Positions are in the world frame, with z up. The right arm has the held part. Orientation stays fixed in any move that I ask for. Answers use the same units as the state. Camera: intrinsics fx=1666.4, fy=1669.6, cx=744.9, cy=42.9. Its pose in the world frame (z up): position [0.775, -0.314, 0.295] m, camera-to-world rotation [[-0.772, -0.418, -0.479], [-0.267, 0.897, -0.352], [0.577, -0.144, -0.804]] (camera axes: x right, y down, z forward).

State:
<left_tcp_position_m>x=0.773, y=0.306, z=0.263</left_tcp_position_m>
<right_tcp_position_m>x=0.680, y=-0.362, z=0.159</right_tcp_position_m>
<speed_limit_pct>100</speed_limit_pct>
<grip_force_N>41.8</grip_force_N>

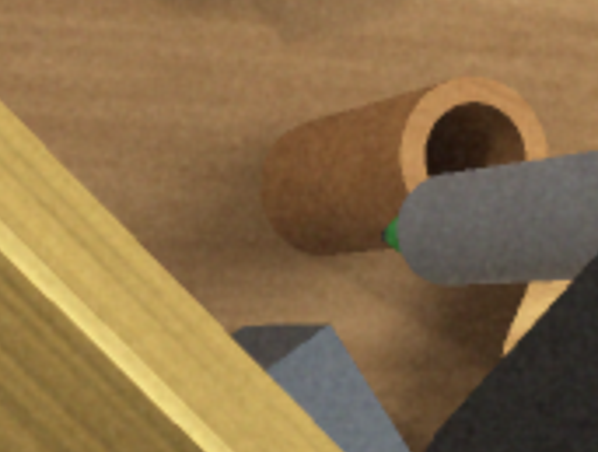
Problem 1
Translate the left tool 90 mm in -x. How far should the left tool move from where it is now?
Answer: x=-0.090, y=0.000, z=0.000

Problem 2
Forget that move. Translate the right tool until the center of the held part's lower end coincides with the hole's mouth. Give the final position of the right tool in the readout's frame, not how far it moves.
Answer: x=0.669, y=-0.380, z=0.157
